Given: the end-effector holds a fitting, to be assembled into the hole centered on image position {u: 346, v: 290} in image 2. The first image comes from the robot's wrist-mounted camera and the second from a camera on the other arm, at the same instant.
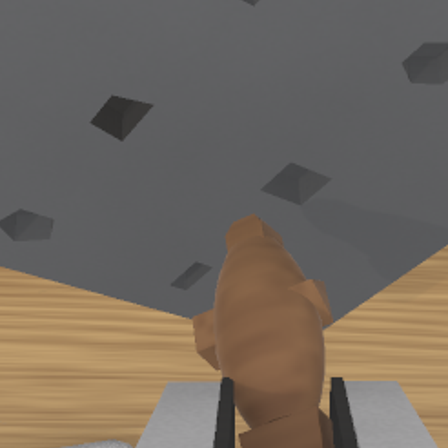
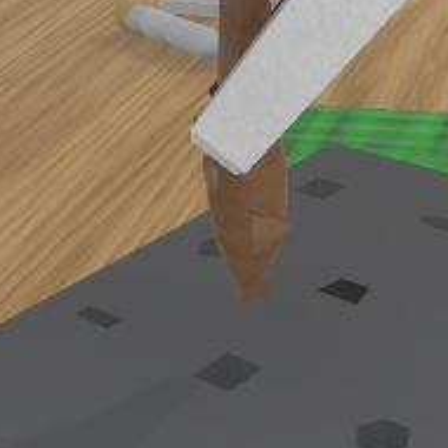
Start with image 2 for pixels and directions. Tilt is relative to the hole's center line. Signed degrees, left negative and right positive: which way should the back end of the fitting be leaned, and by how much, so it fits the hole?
-5°

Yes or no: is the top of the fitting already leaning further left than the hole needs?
no

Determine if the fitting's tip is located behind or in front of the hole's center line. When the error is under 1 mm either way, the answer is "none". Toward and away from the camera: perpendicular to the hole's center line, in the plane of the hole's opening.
in front

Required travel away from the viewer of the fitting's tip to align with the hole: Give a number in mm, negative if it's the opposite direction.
+14.0

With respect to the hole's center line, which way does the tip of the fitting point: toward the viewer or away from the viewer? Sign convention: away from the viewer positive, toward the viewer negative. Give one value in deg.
+5

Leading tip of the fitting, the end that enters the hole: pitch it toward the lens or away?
Toward the lens

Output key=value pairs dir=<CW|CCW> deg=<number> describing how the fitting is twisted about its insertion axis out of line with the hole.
dir=CW deg=30

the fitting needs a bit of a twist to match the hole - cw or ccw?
ccw

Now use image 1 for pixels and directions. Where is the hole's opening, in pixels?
(119,116)

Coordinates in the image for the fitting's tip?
(247,223)

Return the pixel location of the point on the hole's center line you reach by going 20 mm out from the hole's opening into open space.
(117,245)

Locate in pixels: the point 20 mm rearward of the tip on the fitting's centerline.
(269,344)

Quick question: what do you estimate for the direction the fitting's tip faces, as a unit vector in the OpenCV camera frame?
[-0.14, -0.77, 0.62]

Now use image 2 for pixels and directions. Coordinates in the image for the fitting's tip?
(248,296)

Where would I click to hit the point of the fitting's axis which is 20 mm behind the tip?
(246,177)

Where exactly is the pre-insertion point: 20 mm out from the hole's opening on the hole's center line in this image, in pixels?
(339,178)

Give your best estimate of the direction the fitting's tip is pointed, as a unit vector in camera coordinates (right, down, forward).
[-0.06, 0.77, 0.63]

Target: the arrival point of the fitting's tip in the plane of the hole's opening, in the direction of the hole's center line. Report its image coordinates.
(254,343)

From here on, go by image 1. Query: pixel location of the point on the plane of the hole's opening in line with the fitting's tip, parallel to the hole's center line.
(243,174)

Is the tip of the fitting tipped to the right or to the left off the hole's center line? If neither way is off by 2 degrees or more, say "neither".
left

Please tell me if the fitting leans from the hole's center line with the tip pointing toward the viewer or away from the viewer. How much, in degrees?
6 degrees away

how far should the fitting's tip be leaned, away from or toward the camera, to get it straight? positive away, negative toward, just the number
-6°
